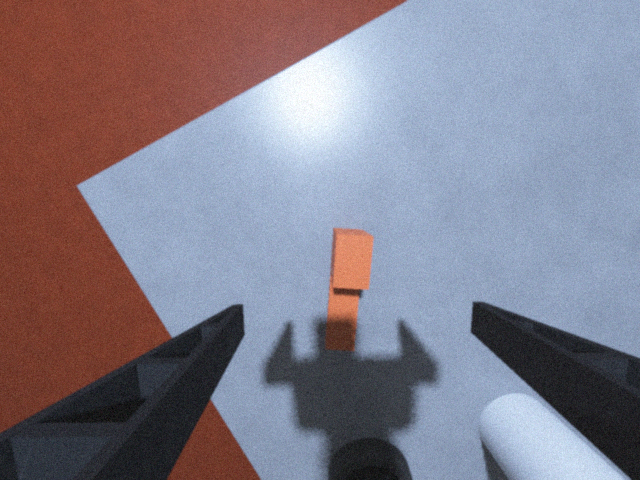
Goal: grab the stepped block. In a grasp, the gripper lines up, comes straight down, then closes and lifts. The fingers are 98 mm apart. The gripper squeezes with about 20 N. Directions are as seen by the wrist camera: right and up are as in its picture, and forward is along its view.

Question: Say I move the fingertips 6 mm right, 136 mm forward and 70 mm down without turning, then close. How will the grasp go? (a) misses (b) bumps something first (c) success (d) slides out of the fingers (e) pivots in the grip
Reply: a
